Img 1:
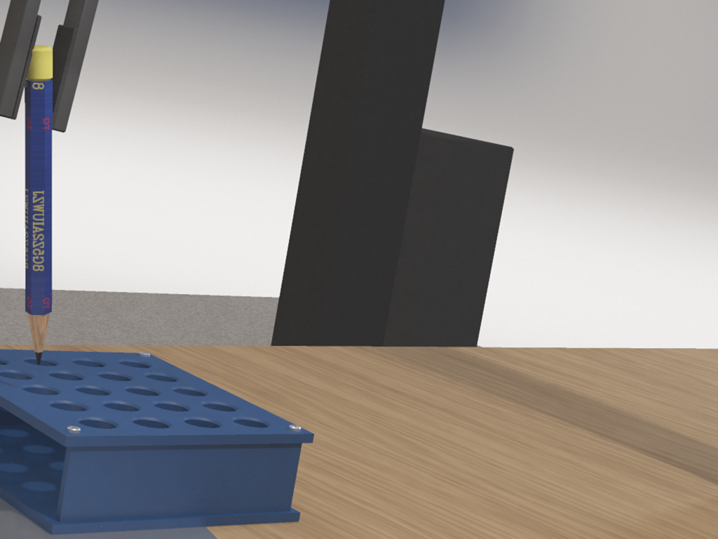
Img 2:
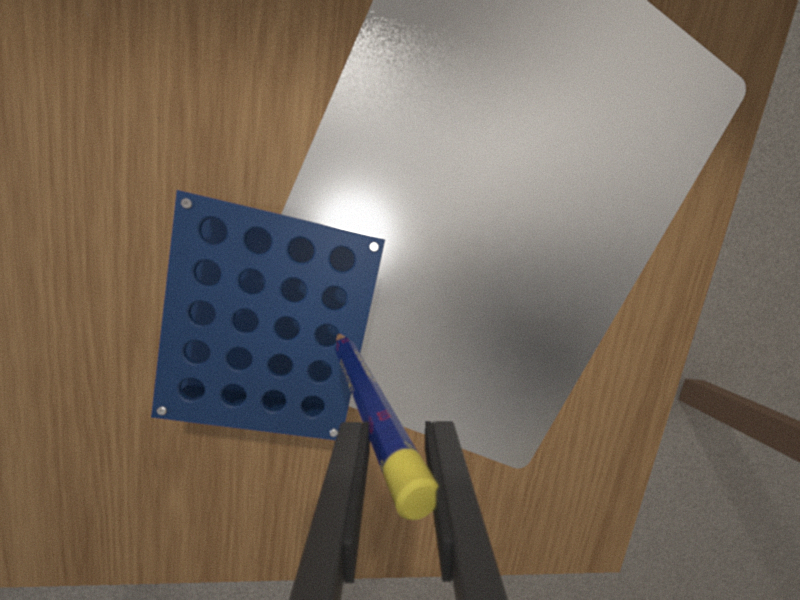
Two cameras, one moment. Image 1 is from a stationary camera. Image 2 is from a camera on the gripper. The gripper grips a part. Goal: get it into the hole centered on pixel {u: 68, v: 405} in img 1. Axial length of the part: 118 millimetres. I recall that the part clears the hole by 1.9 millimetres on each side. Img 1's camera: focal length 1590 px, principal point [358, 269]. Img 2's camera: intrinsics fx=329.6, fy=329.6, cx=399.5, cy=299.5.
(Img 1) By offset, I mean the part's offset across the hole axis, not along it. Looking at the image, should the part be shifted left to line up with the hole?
No

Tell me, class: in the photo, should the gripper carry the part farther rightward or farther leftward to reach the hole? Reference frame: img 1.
It should carry it farther rightward.

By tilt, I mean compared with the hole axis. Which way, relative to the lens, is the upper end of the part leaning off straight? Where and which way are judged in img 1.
Toward the lens

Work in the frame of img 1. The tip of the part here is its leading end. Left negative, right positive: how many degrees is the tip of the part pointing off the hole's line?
8.0°

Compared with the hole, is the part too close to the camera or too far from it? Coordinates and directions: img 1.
Too far
